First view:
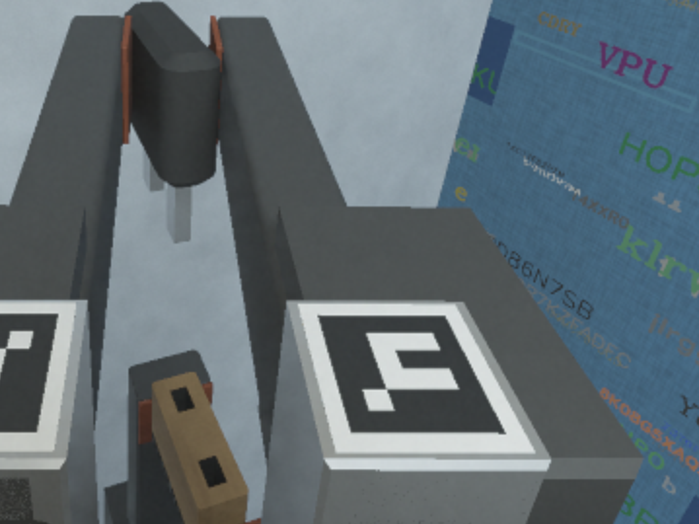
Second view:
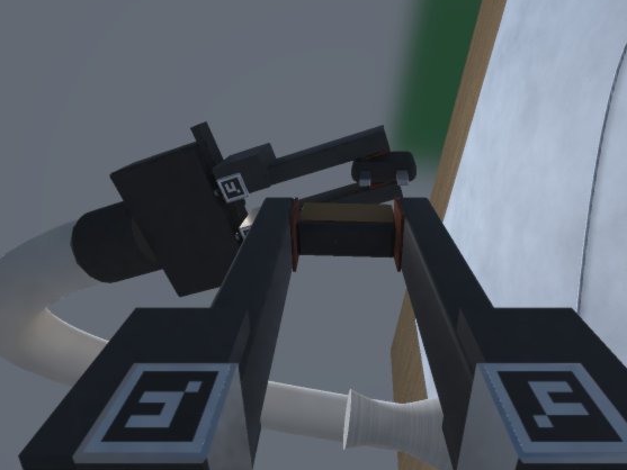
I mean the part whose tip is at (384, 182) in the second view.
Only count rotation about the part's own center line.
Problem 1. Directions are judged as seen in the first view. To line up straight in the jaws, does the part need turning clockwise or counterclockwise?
clockwise
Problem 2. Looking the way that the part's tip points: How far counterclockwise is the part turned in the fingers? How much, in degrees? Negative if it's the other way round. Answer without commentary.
16
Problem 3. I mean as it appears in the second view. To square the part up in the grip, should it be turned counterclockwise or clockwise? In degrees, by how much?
counterclockwise, 16°
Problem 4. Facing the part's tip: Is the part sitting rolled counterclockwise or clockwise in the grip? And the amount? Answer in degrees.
clockwise, 16°
